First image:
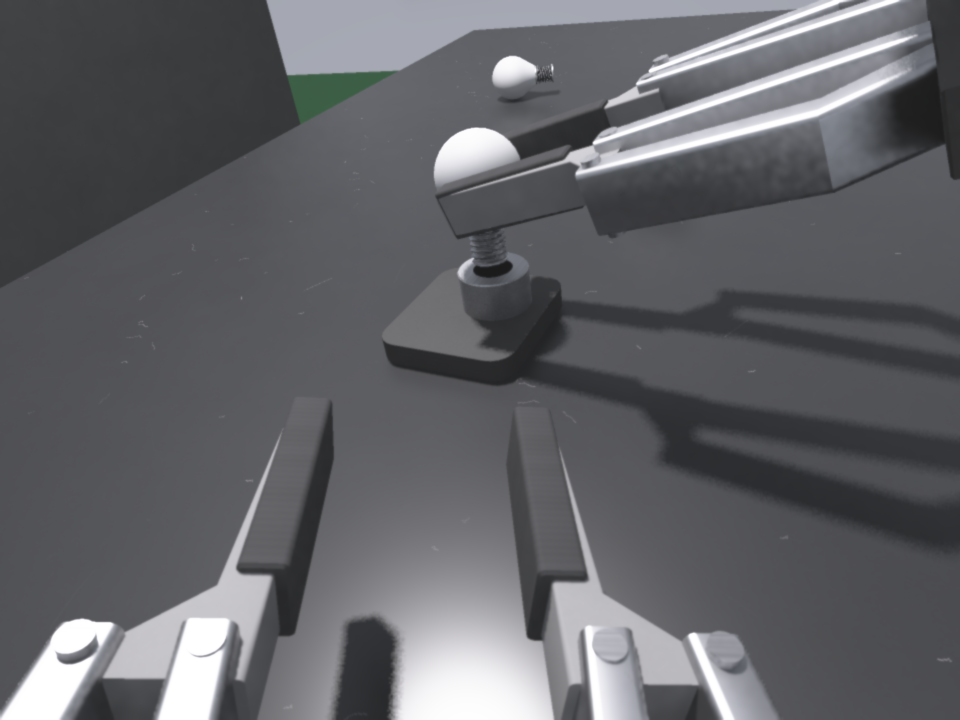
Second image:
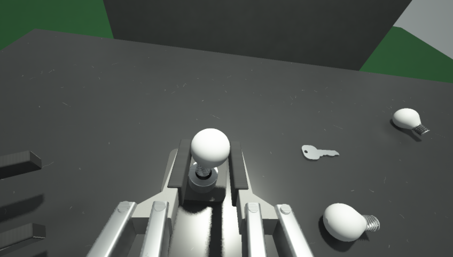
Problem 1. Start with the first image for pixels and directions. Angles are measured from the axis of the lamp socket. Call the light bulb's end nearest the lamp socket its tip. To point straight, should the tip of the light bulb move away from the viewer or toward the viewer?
away
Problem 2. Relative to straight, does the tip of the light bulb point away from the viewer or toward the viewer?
toward
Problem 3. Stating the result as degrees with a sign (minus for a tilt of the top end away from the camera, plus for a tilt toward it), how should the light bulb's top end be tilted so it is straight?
+8°
